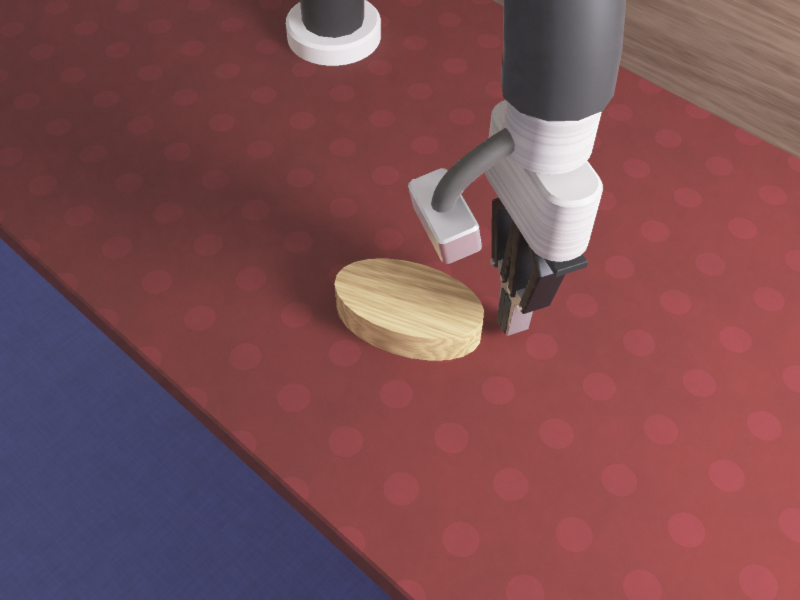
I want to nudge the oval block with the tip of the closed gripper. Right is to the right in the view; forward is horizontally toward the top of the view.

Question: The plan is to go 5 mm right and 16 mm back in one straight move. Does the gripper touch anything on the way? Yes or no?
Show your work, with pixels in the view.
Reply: Path of the gripper's tip: [512, 323] to [520, 341]
Height above the table: 9 mm to 9 mm
Nothing is in the way.
Answer: No
